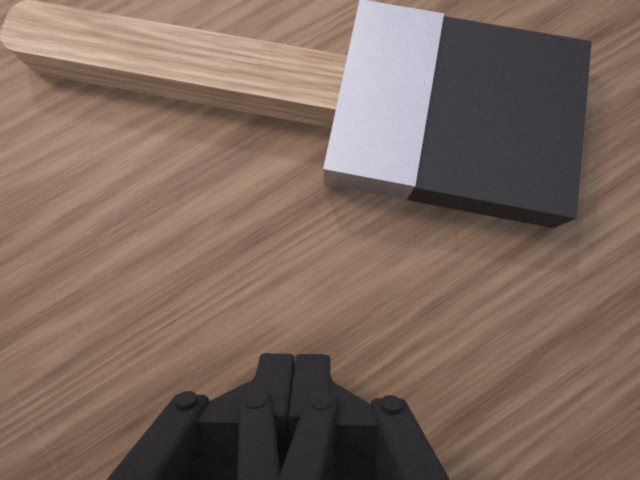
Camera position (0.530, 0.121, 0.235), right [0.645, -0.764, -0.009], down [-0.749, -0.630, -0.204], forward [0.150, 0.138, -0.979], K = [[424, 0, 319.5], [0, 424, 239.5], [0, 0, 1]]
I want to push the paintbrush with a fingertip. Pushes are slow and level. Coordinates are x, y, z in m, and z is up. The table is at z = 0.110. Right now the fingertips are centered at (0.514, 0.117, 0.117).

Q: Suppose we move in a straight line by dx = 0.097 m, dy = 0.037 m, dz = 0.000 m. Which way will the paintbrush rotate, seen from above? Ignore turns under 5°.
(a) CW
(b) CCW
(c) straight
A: b
